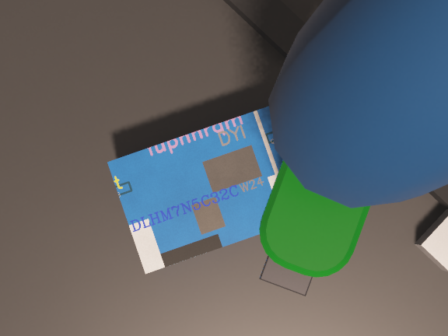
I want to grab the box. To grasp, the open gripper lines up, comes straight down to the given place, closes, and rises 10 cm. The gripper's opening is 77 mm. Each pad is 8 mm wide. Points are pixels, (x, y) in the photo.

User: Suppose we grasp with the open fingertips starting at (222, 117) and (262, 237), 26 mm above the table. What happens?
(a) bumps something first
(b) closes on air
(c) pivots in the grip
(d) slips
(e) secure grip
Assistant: e
